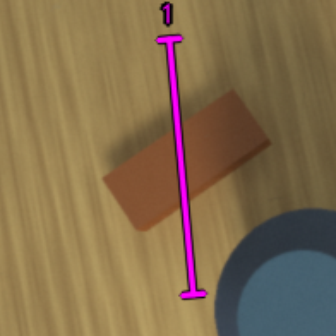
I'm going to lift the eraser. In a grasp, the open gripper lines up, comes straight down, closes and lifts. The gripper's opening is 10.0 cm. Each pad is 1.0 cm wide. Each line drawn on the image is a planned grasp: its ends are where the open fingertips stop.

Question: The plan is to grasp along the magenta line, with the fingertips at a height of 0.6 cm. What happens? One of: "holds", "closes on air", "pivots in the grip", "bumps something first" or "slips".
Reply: holds
